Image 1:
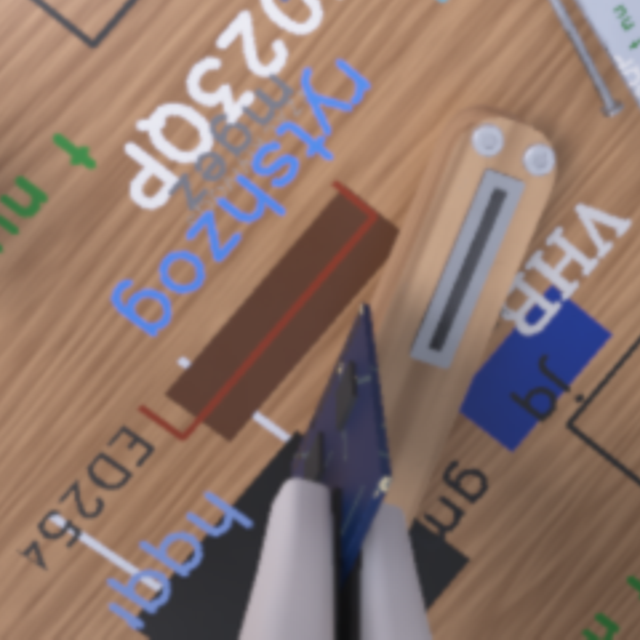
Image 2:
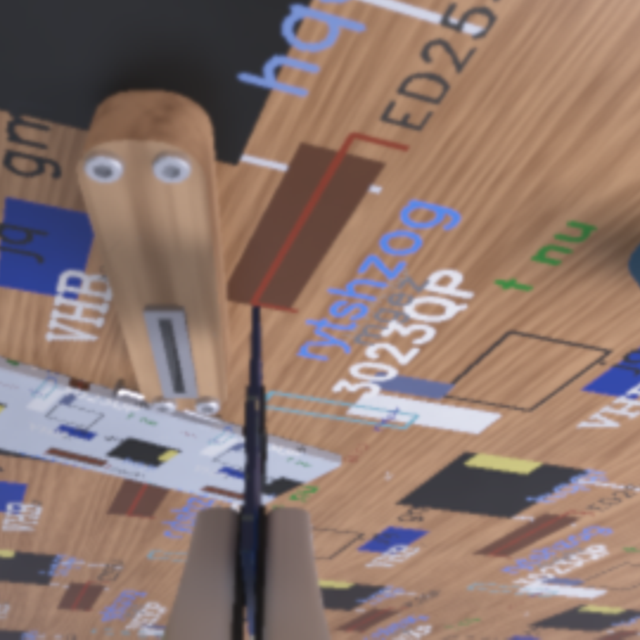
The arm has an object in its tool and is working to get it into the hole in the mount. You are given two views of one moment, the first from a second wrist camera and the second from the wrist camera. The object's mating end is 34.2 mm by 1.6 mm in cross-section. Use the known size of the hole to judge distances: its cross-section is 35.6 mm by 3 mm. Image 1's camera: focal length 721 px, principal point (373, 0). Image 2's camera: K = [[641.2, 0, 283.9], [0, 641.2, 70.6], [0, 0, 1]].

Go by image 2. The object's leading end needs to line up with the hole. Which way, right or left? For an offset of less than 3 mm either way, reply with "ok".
Left
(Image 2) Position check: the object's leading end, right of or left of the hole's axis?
Right
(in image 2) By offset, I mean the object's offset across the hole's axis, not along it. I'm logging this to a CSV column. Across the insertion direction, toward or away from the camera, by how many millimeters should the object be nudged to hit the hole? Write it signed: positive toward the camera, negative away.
-26
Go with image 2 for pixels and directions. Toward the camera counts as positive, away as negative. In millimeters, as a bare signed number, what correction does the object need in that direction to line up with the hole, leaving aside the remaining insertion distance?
-26
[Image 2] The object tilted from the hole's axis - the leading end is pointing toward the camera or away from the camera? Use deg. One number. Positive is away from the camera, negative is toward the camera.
6
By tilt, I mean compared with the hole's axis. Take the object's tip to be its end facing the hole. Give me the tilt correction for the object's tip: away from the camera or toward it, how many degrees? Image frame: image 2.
Toward the camera, 6°
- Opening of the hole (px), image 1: (467, 270)
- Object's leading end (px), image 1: (330, 383)
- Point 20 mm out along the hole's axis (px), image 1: (496, 321)
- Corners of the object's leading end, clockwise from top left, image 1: (362, 301), (370, 304), (300, 463), (292, 460)
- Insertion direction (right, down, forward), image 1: [-0.12, -0.08, 0.99]
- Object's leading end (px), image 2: (258, 360)
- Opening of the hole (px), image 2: (172, 358)
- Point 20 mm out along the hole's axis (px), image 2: (160, 451)
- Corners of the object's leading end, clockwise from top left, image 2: (251, 305), (260, 305), (264, 407), (256, 407)
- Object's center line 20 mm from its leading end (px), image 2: (254, 468)
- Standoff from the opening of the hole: 12 mm
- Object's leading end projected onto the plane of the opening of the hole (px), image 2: (260, 303)
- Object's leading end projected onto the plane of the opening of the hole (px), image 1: (327, 346)
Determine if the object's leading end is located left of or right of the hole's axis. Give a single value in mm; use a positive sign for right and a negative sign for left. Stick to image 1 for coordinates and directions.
-31
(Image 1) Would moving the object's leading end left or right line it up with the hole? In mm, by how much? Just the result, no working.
31 mm right
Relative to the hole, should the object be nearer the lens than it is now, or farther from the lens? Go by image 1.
Nearer
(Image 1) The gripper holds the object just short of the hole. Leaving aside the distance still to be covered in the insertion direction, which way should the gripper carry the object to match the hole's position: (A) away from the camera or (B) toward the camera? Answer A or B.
B
